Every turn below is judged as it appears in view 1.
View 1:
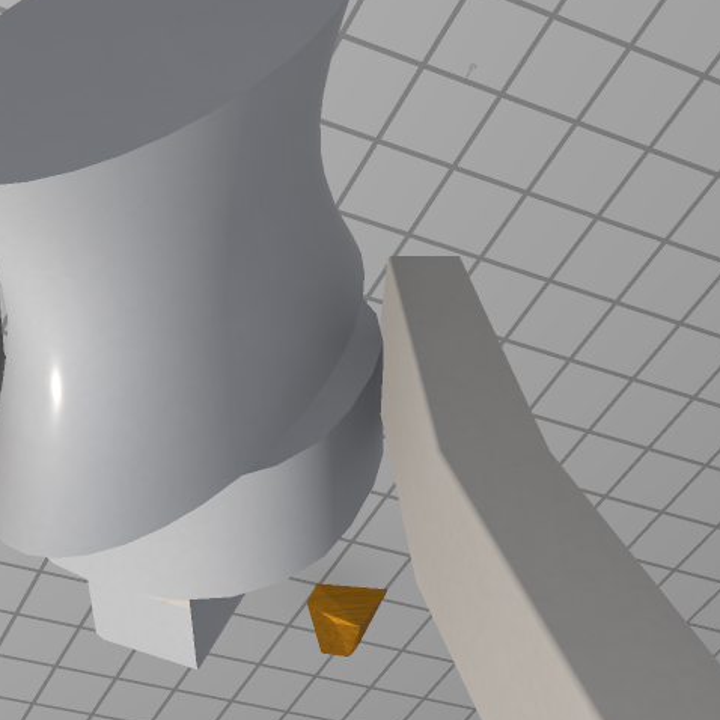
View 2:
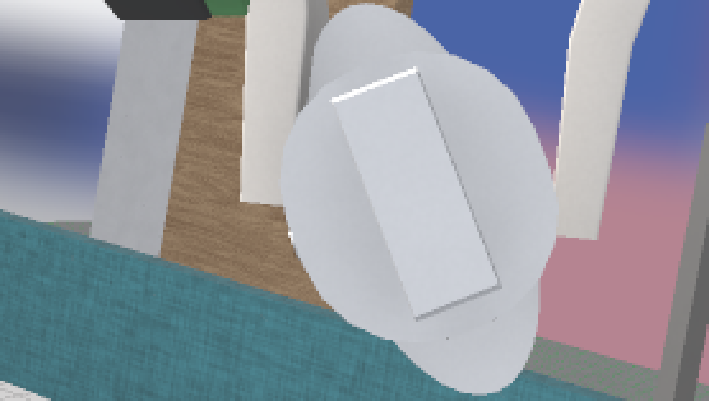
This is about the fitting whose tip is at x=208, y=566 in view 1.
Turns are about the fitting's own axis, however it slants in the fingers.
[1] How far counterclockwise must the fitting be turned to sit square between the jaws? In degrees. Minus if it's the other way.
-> 27
